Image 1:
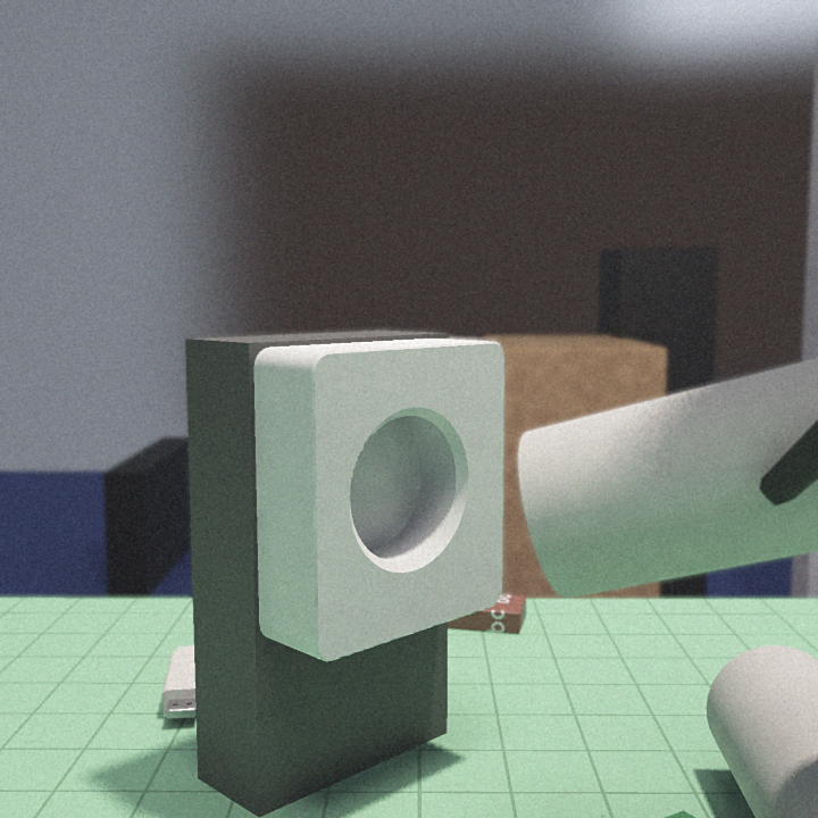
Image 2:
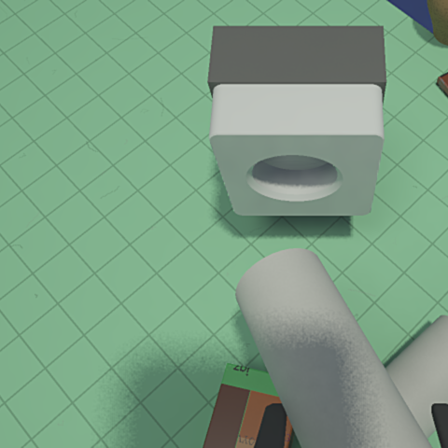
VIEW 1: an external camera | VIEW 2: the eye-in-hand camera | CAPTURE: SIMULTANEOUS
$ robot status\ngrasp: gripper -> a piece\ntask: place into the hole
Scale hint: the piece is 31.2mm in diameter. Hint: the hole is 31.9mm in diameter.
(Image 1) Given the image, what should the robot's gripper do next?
Swing the piece's back end 23 degrees down in the image and 21 degrees towards the camera, pivoting on its leading end. Shift the piece 1 mm down in the image and 5 mm away from the camera. Then push it straight in.
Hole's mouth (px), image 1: [412, 490]
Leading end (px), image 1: [547, 513]
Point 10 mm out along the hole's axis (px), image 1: [445, 496]
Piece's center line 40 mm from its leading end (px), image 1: [772, 464]
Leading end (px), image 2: [279, 281]
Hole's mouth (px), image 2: [294, 179]
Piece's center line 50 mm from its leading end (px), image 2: [346, 410]
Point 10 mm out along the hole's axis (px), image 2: [294, 204]
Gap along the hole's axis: 40 mm
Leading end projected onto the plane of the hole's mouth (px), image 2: [282, 177]
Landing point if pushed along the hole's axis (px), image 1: [397, 483]
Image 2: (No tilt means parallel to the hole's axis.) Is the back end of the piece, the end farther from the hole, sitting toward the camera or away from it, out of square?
Toward the camera
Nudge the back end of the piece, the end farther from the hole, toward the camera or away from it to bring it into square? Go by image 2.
Away from it
